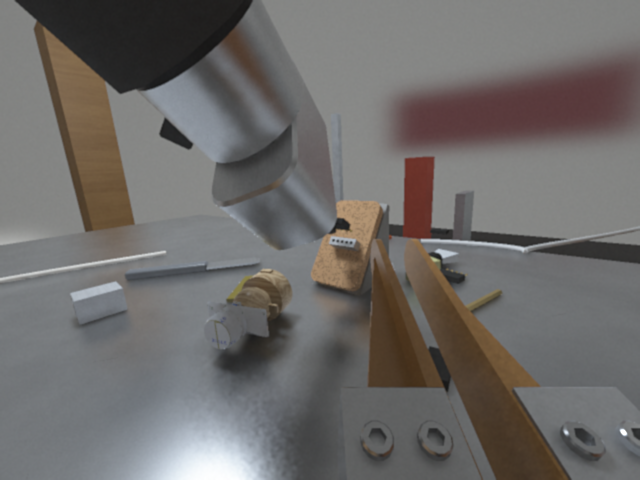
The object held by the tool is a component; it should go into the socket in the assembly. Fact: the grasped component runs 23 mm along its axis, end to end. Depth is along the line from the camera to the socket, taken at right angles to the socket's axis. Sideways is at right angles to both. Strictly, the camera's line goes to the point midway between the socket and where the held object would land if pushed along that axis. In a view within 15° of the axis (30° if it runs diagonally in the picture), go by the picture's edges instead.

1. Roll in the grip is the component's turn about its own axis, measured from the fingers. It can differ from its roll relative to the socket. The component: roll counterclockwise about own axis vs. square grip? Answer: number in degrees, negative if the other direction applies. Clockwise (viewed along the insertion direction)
-29

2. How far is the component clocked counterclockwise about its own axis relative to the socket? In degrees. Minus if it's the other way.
-1

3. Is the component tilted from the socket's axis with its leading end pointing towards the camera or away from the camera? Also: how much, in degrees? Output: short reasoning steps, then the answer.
If it were straight, the component would be seen about 39° from end-on
It's seen about 38° from end-on
Its back end leans 39 - 38 = 1° towards the camera, so its leading end points away from the camera
=> 1 degree away
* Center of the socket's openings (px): x=342, y=241
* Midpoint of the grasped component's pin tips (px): x=342, y=230
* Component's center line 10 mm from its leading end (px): x=337, y=225
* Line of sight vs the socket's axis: 38 degrees
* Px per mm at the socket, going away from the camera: 0.8
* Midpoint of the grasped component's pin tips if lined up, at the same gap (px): x=338, y=238
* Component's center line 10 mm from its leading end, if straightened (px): x=337, y=225
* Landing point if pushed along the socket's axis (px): x=346, y=233
